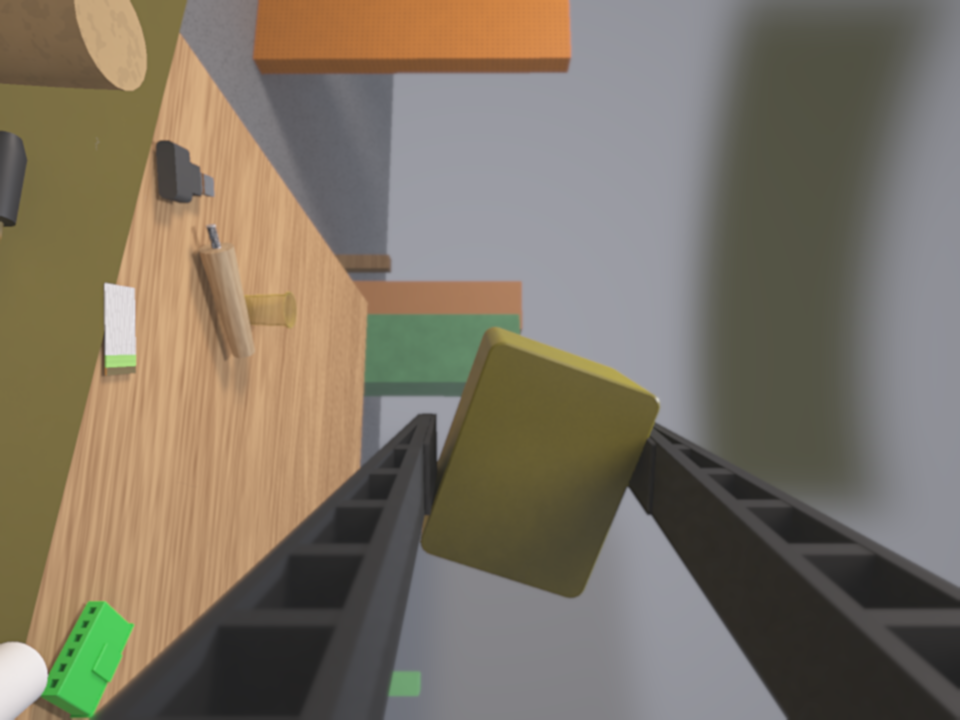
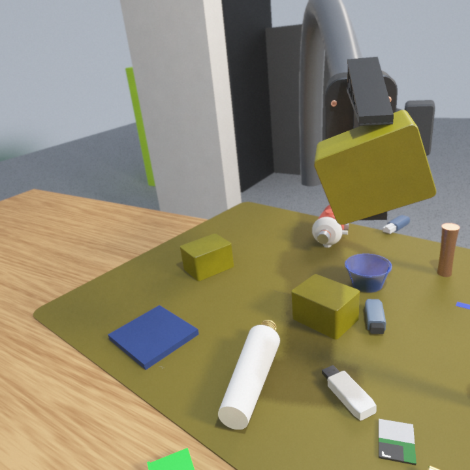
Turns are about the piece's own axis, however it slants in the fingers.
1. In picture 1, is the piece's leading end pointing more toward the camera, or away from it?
away

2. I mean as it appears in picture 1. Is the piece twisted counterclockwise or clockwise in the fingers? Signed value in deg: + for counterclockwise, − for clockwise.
-20

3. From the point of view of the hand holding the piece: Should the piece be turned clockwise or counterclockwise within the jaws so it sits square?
counterclockwise

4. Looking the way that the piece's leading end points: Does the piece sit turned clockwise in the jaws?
yes

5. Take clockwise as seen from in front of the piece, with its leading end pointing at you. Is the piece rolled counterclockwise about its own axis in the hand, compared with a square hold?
yes
